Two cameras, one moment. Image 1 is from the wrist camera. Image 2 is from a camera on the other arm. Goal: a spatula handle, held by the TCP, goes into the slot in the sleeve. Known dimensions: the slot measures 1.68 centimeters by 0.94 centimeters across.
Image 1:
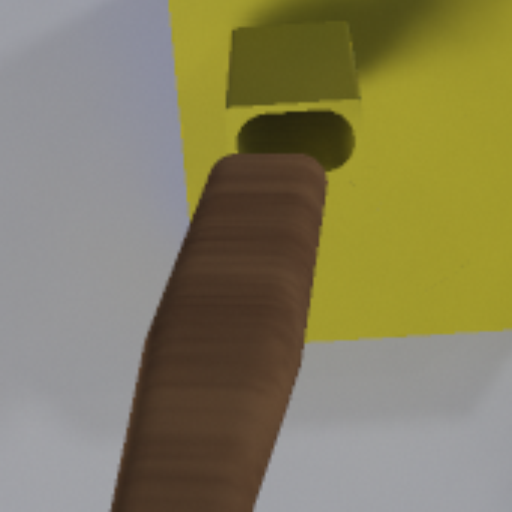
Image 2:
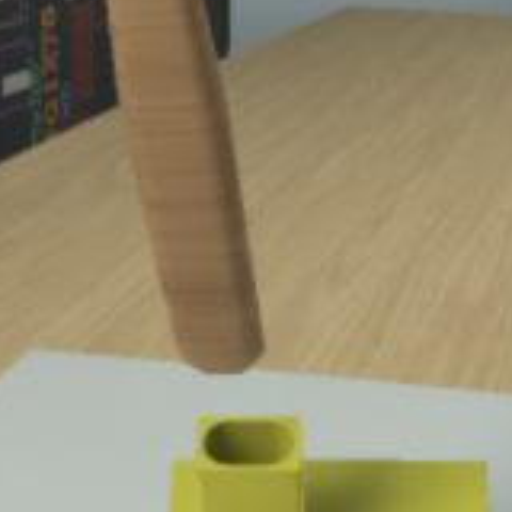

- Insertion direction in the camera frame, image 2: [-0.09, 0.50, 0.86]
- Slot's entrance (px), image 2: (248, 442)
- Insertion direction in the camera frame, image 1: [0.01, -0.31, 0.95]
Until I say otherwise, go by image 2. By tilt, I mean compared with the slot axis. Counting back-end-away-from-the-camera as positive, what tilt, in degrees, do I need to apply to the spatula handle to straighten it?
-5 degrees
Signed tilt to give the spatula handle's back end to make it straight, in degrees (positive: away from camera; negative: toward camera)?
-5°
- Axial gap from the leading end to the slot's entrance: 19.6 mm
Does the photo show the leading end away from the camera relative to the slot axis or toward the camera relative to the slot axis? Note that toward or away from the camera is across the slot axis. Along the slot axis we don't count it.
Away
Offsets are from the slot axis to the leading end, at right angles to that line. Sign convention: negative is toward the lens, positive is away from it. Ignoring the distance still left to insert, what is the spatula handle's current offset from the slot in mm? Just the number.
4.1
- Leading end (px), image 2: (224, 363)
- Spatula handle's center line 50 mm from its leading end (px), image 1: (228, 329)
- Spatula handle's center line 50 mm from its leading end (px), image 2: (179, 139)
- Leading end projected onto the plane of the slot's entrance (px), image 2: (231, 425)
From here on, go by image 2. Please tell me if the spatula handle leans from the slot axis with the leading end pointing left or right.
Right
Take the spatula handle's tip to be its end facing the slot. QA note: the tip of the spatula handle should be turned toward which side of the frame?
Left
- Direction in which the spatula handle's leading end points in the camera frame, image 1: [0.10, -0.24, 0.97]
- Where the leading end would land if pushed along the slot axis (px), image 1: (270, 120)
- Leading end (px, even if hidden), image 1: (270, 172)
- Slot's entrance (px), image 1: (295, 142)
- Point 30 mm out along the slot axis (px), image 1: (299, 230)
